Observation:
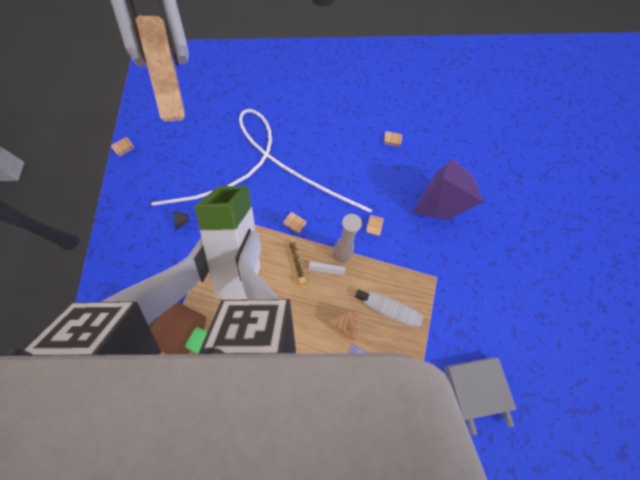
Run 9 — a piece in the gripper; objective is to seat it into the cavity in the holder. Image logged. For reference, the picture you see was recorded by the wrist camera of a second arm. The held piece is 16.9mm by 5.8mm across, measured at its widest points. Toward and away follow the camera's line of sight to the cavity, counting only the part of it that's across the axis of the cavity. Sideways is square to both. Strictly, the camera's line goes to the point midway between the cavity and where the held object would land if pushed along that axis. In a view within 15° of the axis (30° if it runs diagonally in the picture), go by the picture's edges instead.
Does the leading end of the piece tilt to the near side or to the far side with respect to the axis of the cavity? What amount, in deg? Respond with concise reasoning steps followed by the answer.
If it were straight, the piece would be seen about 87° from end-on
It's seen about 87° from end-on
Its back end leans 87 - 87 = 0°
Answer: 0°
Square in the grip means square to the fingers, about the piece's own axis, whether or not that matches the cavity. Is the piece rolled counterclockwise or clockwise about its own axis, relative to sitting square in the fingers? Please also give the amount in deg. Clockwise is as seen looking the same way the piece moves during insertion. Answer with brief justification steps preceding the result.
Across its leading end, its midline runs from (167, 119) to (182, 118)
Square in the fingers, that would run from (167, 119) to (182, 118)
So it's rolled about 0°
Answer: 0°
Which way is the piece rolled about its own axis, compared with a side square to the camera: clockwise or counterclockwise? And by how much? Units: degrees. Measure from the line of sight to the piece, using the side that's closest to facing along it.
clockwise, 3°
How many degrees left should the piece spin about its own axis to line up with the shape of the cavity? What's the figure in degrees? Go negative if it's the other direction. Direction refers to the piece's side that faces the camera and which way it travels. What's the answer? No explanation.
23
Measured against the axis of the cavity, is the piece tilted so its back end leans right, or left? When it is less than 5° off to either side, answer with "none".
none
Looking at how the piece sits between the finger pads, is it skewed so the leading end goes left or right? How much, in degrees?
left, 3°
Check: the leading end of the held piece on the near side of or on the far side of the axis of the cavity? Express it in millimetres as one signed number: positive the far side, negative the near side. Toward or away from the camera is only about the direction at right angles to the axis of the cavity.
-5.5
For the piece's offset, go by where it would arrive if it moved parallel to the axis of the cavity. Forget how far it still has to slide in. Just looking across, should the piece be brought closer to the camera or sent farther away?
farther away
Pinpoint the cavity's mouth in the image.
(223, 194)
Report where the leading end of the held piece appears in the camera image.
(174, 119)
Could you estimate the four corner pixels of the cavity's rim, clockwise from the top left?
(204, 203), (222, 187), (240, 187), (226, 202)
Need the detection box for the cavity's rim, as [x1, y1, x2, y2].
[204, 187, 240, 203]
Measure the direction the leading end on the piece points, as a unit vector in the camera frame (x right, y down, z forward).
[0.04, 0.90, 0.44]
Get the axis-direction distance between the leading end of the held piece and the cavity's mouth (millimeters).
25.8 mm
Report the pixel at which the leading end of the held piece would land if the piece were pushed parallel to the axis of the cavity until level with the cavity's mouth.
(194, 203)
